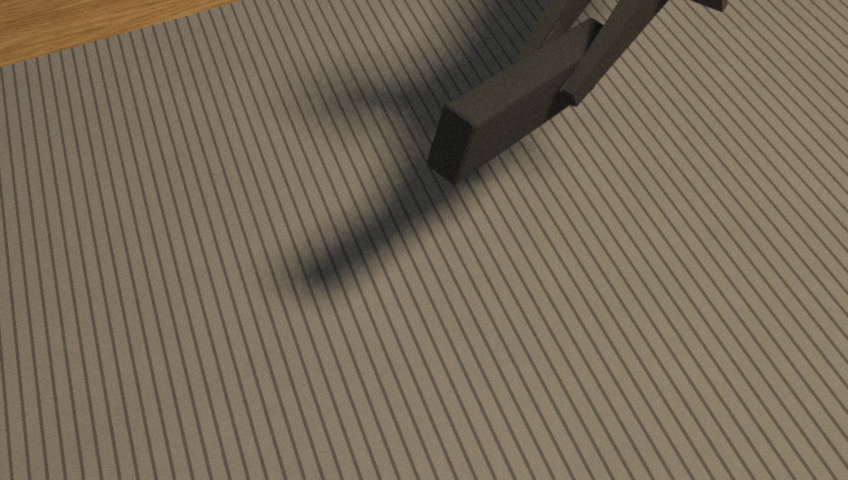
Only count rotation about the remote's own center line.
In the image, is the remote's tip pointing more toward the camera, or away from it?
Toward
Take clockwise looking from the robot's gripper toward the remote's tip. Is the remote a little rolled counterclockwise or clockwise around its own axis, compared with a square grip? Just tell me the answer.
Counterclockwise
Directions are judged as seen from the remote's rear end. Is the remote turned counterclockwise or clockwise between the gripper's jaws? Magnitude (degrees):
Counterclockwise, 11 deg
